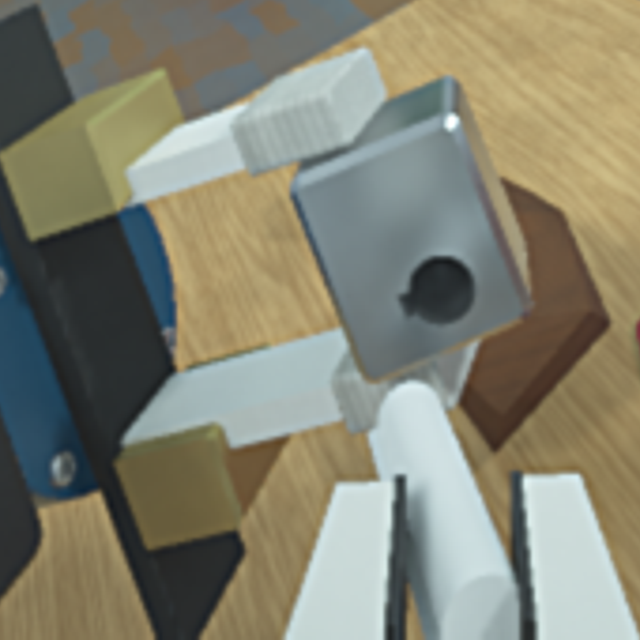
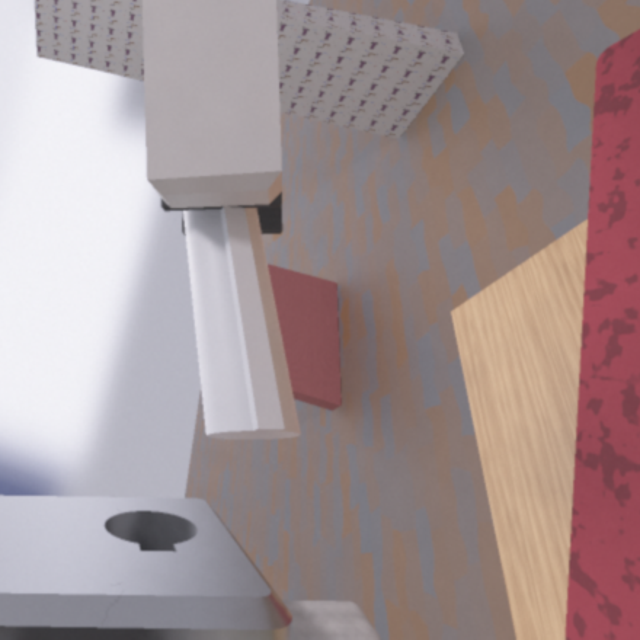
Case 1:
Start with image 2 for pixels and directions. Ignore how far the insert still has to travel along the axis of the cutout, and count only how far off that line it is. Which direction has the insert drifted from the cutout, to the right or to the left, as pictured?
It has drifted to the right.
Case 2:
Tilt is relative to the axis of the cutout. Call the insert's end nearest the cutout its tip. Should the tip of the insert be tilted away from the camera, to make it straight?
Yes
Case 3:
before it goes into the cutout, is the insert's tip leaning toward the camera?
yes
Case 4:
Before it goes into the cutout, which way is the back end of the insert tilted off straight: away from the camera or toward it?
The back end is tilted 15° away from the camera.
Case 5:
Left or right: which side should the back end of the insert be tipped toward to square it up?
Right
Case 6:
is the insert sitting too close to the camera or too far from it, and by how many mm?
too close to the camera, 6.7 mm
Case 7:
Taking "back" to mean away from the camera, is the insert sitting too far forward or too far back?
too far forward
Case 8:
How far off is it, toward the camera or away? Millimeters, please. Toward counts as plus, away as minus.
+6.7 mm
